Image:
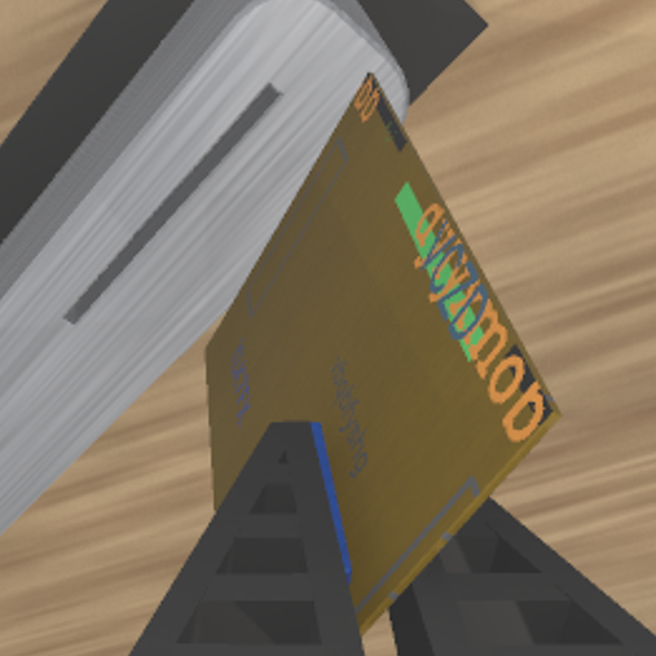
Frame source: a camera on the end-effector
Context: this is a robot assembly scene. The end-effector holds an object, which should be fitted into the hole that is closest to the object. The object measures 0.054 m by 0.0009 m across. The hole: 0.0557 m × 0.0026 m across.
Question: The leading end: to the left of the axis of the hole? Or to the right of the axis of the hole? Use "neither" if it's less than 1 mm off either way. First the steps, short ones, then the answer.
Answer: Leading end at (281, 224), hole at (163, 216)
Gap along the axis ≈ 8.6 mm
Pushed straight in, it lands at (276, 202)
Its miss has a component of 114.2 px right
Scale that way ≈ 5.84 px/mm
Offset = 114.2 / 5.84 = 19.6 mm
Answer: Right
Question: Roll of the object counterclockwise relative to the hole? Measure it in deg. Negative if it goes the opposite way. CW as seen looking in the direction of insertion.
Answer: +15
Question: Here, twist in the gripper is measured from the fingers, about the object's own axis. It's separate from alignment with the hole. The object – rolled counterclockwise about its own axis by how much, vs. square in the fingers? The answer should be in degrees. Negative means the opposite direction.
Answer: -26
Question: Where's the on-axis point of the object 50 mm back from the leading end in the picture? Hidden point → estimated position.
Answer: (319, 401)
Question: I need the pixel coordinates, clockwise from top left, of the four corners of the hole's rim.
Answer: (268, 85), (280, 96), (73, 326), (62, 318)
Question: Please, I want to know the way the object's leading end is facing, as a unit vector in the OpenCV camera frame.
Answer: [0.04, -0.60, 0.80]
